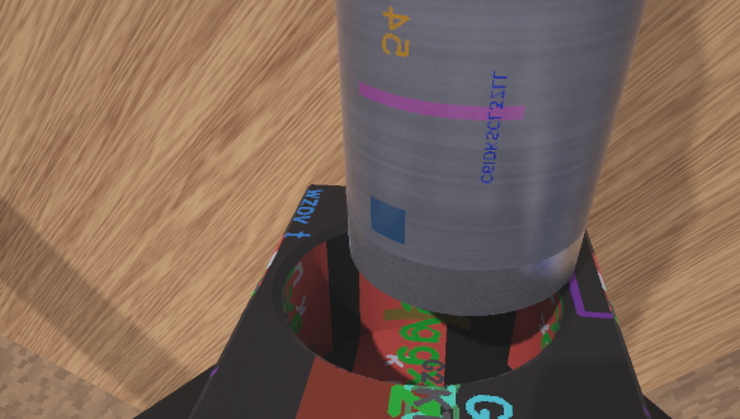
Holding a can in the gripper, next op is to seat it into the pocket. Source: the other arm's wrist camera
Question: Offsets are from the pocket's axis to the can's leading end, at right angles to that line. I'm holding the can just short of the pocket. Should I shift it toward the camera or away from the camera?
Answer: I should shift it toward the camera.
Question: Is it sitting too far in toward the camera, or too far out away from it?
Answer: Too far out away from it
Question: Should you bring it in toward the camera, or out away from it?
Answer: In toward the camera
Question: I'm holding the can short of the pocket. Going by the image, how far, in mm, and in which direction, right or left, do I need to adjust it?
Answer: 8.3 mm, left
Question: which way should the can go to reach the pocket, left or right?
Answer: left
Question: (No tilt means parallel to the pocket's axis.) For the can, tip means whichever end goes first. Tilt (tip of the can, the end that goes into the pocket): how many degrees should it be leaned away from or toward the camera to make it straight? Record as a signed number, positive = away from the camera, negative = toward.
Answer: -4.6°
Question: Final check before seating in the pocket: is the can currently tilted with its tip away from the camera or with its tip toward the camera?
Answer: It is tilted with its tip 4.6° away from the camera.
